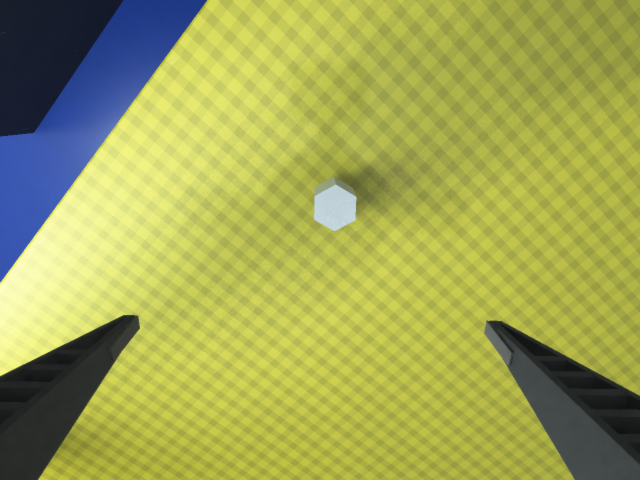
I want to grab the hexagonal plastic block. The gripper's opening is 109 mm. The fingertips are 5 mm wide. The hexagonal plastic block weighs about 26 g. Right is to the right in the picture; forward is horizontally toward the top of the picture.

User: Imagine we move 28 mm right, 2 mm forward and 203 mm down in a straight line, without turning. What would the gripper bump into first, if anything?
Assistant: Nothing
